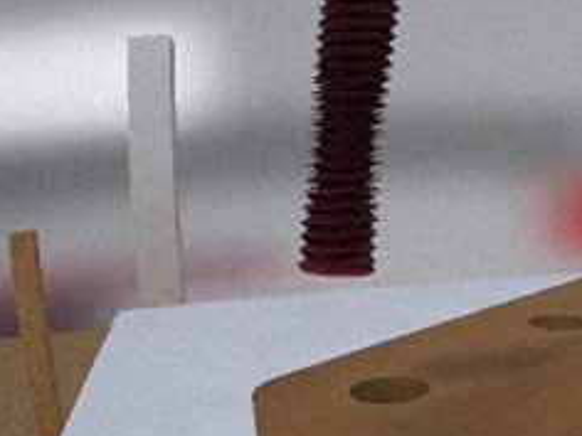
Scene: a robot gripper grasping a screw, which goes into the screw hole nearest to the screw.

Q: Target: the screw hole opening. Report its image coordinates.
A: x=389, y=389
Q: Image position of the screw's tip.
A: x=336, y=271
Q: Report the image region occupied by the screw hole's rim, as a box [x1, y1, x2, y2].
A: [349, 376, 430, 403]
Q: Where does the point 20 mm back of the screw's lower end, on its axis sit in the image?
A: x=346, y=134
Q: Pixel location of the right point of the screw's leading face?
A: x=375, y=273
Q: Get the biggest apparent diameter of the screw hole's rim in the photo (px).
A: 81
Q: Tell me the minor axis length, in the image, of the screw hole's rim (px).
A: 27
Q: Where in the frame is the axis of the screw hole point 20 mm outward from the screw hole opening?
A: x=384, y=256
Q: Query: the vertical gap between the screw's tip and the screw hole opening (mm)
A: 17.5
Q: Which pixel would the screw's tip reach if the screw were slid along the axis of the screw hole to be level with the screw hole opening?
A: x=342, y=383
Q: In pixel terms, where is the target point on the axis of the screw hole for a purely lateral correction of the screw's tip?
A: x=385, y=274
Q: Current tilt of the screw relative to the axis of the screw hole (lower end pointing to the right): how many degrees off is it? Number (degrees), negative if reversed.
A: -6
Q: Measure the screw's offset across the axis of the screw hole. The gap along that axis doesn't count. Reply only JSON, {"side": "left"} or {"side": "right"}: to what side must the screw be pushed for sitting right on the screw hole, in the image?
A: {"side": "right"}
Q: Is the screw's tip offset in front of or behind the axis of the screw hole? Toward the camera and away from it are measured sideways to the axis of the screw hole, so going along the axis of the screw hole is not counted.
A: behind
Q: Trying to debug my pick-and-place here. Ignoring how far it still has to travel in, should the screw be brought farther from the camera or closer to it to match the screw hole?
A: Closer
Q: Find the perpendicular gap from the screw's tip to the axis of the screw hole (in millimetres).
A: 8.1
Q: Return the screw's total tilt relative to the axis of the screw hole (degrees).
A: 6
